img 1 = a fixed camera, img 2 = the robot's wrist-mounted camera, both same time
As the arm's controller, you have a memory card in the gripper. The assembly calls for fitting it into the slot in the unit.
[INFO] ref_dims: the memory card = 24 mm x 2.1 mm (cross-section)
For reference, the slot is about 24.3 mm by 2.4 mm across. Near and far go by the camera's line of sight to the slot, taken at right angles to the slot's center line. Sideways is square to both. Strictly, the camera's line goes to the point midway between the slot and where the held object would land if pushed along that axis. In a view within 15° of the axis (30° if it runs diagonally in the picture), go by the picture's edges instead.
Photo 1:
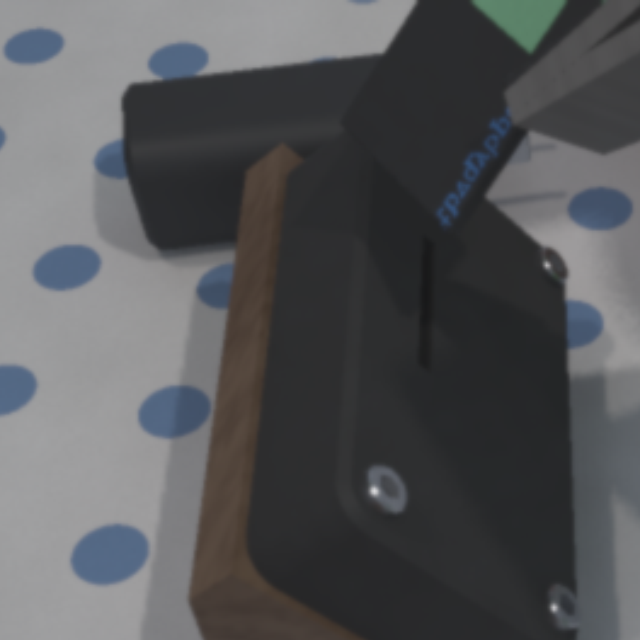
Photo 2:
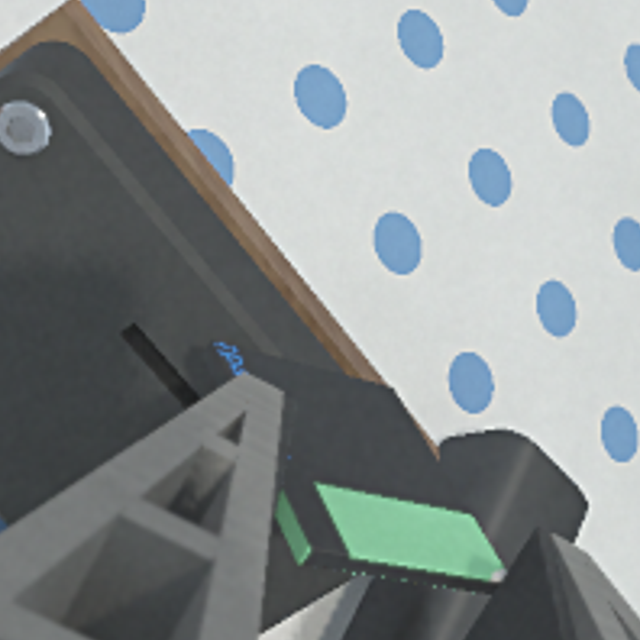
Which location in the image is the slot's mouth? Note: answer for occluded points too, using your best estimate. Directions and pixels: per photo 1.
(427, 302)
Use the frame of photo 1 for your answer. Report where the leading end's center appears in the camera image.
(397, 178)
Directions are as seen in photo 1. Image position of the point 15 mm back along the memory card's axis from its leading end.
(465, 74)
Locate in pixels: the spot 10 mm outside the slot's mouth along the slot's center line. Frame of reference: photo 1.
(483, 264)
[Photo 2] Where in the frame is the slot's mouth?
(192, 403)
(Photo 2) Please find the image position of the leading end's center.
(301, 370)
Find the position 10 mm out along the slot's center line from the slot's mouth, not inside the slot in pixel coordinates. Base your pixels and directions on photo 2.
(181, 443)
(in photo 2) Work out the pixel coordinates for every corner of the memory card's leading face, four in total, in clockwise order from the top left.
(210, 338), (392, 386), (383, 400), (201, 354)
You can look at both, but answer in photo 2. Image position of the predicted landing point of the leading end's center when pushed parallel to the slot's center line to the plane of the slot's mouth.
(306, 328)
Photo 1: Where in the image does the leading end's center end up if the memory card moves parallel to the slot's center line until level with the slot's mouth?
(331, 226)
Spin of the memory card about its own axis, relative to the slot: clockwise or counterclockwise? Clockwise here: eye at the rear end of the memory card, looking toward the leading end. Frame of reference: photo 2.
counterclockwise
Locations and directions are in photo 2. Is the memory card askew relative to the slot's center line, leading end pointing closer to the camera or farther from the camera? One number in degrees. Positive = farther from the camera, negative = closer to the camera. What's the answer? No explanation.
-9
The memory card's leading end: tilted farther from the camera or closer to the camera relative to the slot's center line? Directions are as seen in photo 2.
closer
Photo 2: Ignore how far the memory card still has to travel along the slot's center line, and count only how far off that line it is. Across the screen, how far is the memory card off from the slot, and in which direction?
11 mm to the right
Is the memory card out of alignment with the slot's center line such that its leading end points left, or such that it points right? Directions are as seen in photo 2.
left
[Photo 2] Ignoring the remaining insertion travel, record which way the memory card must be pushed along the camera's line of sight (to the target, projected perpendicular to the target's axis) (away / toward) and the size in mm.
Away, 13 mm
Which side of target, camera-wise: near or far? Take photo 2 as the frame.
Near.
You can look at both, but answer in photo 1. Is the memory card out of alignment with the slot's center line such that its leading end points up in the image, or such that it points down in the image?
down
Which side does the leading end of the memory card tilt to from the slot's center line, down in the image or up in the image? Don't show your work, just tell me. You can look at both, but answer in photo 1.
down
